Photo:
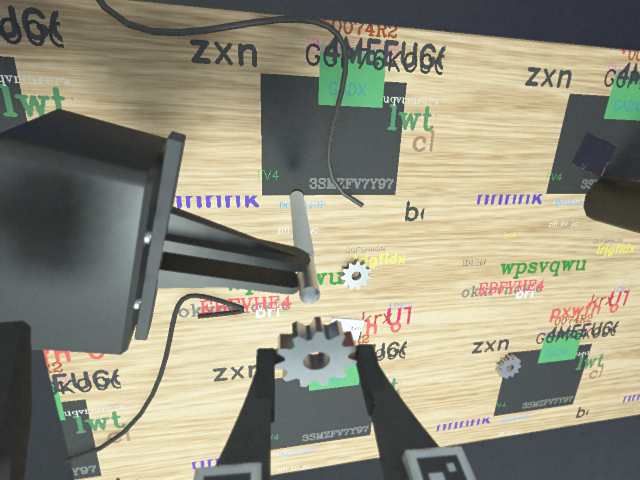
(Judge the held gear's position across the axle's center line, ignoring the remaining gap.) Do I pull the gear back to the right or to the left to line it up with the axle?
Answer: right

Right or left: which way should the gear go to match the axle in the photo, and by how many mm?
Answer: Right, 0.8 mm

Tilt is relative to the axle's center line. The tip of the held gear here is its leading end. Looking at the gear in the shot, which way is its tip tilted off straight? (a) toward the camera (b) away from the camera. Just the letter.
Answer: a

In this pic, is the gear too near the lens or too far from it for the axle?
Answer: Too far

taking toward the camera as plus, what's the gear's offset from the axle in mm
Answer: -1.5 mm
